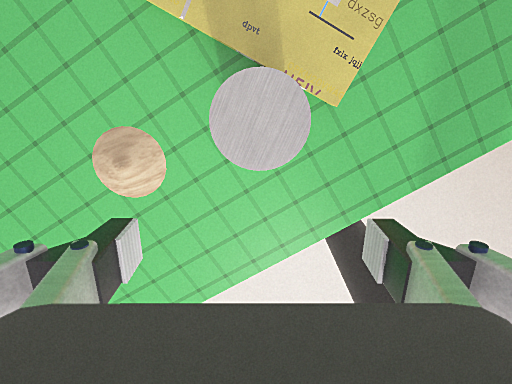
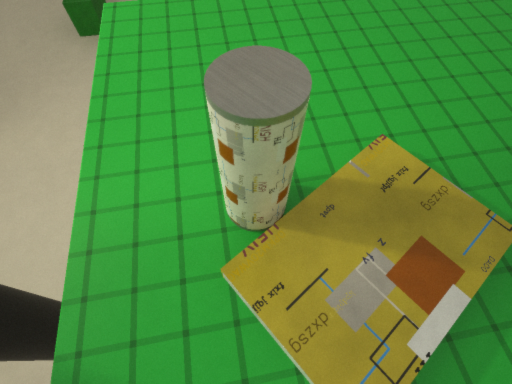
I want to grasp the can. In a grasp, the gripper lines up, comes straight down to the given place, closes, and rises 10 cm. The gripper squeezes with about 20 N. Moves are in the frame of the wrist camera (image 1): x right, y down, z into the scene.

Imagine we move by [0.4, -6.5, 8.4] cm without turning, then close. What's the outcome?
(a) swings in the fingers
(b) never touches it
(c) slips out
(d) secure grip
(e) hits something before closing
d

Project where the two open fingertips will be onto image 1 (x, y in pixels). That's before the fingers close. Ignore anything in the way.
[197, 115] and [324, 115]
